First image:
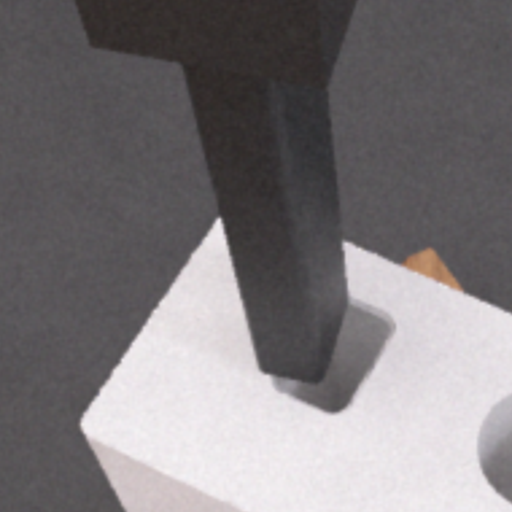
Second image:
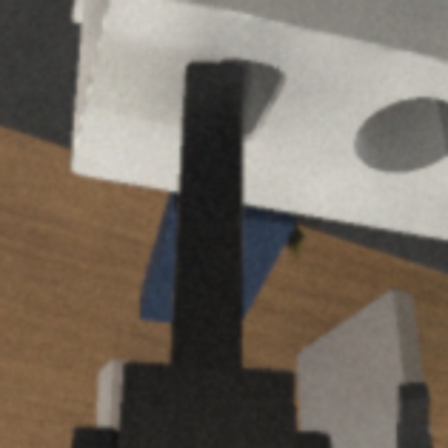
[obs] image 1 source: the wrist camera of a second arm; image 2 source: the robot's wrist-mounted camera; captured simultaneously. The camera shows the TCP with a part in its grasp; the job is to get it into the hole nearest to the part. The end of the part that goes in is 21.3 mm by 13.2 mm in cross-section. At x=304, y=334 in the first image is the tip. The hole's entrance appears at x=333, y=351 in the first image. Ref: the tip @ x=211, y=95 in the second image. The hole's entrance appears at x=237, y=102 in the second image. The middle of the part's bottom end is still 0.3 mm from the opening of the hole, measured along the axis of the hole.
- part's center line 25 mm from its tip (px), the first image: x=289, y=250
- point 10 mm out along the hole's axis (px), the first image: x=331, y=322
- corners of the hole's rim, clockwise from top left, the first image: x=327, y=290, x=396, y=321, x=340, y=415, x=269, y=383
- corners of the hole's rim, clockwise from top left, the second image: x=223, y=58, x=286, y=72, x=250, y=140, x=193, y=129
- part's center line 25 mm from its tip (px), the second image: x=209, y=180
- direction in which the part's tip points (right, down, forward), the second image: [0.05, -0.90, 0.43]
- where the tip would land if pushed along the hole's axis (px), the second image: x=211, y=94
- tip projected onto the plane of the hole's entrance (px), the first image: x=304, y=335

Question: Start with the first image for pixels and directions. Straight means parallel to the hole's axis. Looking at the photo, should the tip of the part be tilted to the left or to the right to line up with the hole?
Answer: To the left.

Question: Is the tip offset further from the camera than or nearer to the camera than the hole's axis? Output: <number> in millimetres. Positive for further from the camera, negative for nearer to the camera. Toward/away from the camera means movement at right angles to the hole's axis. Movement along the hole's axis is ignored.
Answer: 4

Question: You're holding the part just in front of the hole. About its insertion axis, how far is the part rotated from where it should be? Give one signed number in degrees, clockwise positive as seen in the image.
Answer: -13°

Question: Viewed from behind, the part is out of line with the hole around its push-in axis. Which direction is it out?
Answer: Counterclockwise

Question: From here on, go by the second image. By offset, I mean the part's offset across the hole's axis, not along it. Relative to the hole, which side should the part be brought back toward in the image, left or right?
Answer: Right
